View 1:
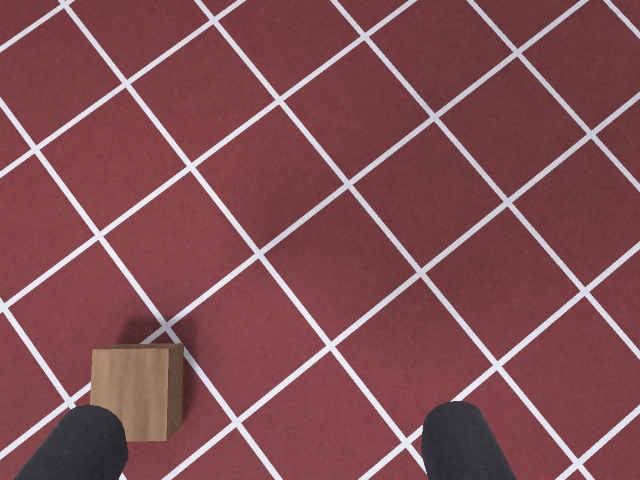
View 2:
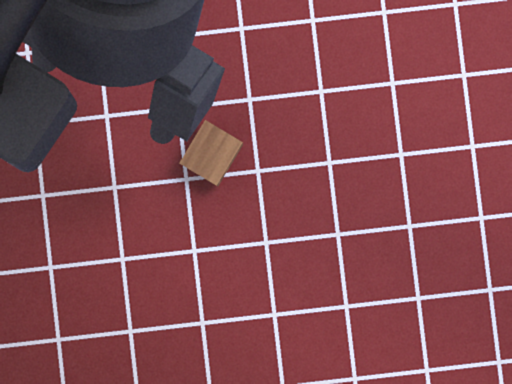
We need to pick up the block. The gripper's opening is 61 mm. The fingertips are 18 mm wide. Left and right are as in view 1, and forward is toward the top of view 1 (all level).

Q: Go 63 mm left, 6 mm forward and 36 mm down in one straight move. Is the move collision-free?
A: Yes
